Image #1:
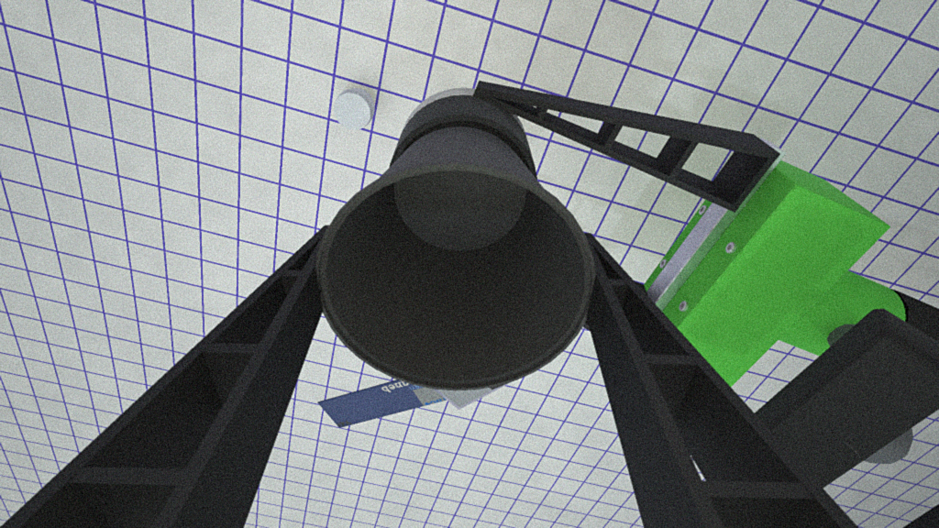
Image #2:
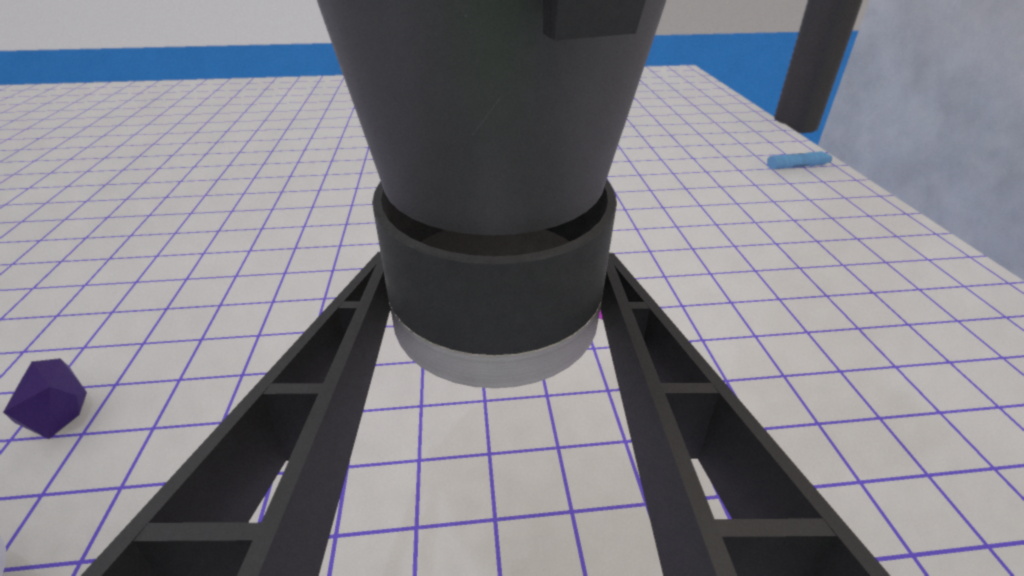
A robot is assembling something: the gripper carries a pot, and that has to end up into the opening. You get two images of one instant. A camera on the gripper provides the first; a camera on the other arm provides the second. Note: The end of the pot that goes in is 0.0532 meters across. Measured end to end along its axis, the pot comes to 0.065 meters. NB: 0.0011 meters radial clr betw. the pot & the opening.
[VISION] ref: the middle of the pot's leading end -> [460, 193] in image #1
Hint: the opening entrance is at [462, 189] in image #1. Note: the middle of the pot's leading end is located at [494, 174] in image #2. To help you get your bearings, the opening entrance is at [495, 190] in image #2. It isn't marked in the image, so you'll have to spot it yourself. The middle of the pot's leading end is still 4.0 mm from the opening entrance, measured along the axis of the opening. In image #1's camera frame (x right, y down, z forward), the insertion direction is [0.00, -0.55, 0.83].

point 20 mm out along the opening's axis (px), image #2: [494, 111]
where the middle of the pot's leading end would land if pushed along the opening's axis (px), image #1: [460, 189]
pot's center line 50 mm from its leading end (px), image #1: [456, 264]
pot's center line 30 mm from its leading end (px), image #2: [493, 43]
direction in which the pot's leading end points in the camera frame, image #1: [0.00, -0.55, 0.83]
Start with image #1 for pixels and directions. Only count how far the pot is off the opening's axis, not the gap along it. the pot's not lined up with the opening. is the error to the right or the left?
to the left
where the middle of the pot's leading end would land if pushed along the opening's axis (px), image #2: [494, 189]
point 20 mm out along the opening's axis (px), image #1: [461, 213]
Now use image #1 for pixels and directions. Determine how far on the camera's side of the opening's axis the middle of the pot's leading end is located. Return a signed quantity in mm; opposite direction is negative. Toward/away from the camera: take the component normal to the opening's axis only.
0.0
